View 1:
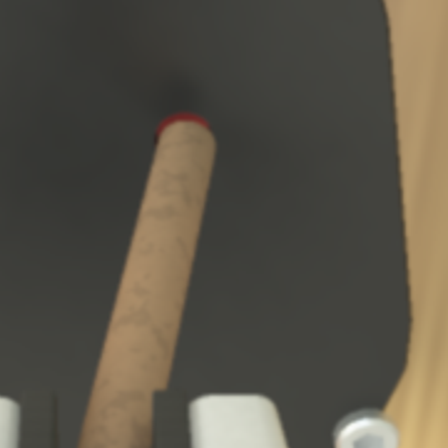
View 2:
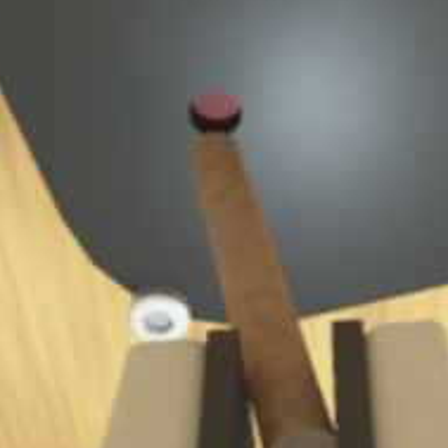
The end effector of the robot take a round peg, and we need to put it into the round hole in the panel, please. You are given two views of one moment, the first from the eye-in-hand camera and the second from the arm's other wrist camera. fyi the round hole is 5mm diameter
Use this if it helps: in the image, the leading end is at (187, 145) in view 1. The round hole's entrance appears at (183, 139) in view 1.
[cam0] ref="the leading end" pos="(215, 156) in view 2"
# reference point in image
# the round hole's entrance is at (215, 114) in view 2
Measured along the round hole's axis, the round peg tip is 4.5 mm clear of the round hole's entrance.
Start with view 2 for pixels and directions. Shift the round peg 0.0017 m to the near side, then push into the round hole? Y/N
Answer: No. Swing the round peg's back end 9° left and 7° to the far side, pivoting on its leading end. Then make that move, and slide it straight in.
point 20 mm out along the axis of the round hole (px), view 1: (197, 266)
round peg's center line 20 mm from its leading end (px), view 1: (151, 296)
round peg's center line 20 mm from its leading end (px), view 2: (247, 265)
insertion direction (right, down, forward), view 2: [0.01, -0.59, 0.81]
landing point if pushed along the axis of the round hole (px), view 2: (217, 131)
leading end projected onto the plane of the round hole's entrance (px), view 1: (184, 120)
